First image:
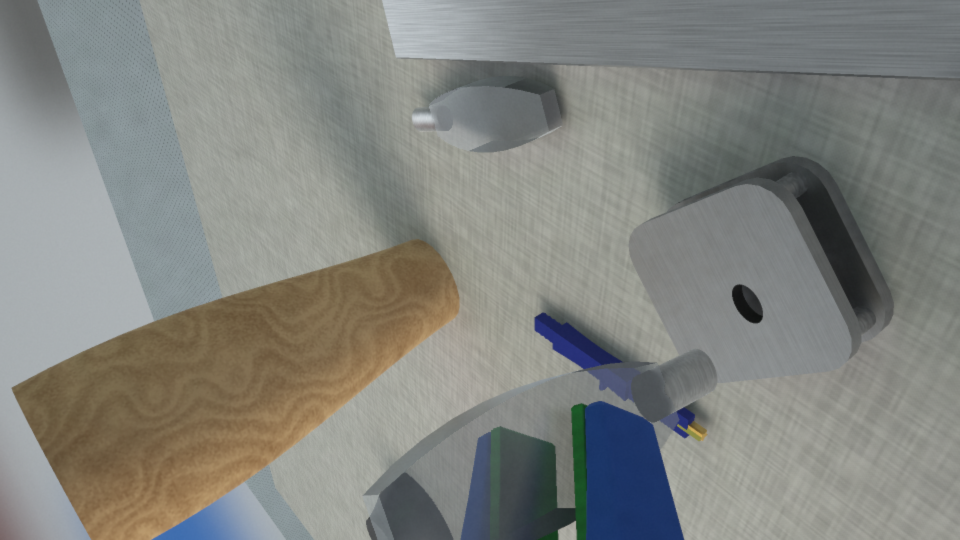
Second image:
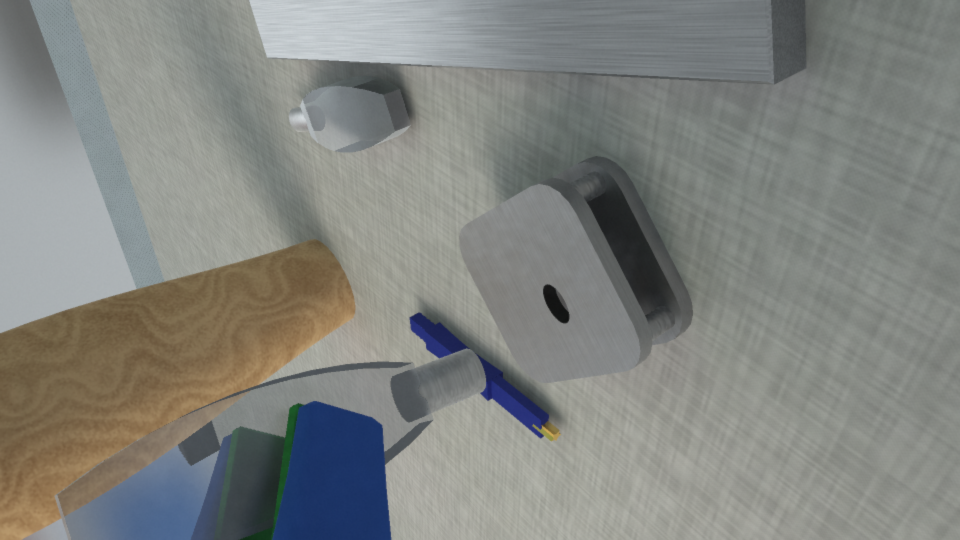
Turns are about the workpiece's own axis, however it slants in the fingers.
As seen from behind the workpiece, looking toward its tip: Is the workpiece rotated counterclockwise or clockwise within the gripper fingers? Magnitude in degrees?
1° clockwise
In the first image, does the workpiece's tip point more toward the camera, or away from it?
away
